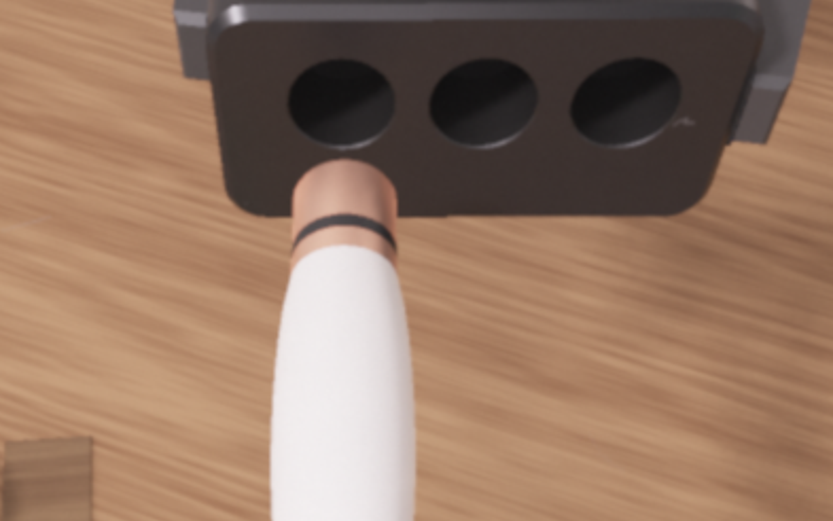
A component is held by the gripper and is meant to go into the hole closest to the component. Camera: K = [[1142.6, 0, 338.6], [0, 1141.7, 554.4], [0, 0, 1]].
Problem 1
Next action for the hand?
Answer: Shift the component 0.5 mm to the left. Then slide it straight in.
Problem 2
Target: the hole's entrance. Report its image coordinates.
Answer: (341,105)
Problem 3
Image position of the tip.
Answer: (344,197)
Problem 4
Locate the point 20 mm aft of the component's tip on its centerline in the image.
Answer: (344,328)
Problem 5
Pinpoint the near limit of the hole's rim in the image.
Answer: (342,60)
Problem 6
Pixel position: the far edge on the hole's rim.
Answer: (341,147)
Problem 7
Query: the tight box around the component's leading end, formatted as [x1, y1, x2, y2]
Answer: [296, 160, 392, 232]
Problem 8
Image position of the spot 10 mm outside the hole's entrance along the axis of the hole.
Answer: (340,162)
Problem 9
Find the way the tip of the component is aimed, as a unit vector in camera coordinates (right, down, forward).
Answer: [0.01, -0.88, 0.47]
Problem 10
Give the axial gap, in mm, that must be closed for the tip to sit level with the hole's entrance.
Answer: 16.0 mm
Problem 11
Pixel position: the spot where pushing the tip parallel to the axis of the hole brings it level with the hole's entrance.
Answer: (345,104)
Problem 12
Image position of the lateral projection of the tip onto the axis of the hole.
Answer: (340,198)
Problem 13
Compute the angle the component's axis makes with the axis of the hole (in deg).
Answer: 0
